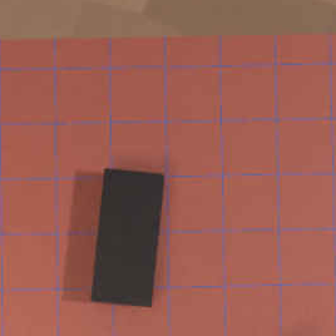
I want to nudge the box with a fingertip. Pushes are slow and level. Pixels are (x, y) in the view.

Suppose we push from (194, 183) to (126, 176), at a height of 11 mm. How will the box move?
It slides, and turns counterclockwise by about 35° (seen from above).
